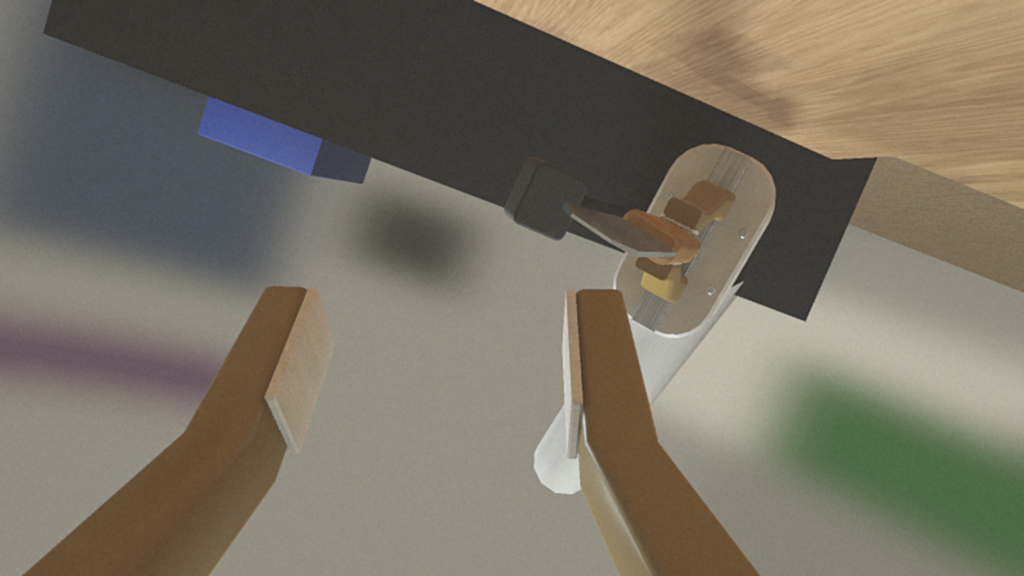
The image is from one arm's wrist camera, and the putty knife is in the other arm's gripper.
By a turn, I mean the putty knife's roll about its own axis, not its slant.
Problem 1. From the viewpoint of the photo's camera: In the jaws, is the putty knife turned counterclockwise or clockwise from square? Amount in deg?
6° clockwise
